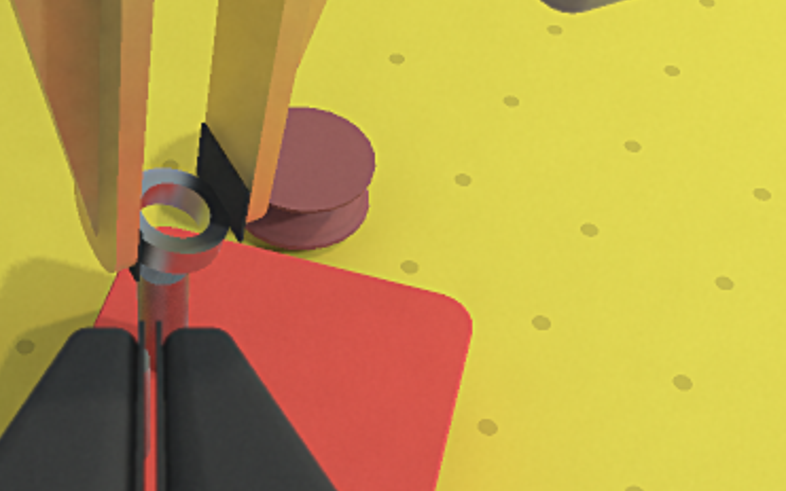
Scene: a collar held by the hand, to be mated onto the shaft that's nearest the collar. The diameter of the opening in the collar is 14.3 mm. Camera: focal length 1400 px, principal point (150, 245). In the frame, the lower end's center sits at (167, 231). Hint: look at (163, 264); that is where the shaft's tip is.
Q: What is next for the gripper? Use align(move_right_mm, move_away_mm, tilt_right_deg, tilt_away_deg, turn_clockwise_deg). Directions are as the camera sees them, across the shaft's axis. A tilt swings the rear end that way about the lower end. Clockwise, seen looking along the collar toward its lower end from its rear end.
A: align(-0.8, 0.4, -15, -1, 0)

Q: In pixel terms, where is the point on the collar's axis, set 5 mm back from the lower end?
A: (173, 214)

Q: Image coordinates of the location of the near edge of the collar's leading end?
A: (167, 273)

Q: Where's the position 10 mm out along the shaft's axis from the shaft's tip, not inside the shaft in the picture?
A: (163, 232)

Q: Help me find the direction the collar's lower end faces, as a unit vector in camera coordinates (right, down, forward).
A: [-0.24, 0.64, 0.73]

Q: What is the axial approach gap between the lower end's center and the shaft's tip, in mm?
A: 11 mm

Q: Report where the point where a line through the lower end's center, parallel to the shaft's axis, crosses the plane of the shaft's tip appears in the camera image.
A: (167, 265)

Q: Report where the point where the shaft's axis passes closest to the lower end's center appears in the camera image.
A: (163, 229)

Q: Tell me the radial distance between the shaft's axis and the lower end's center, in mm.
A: 1 mm
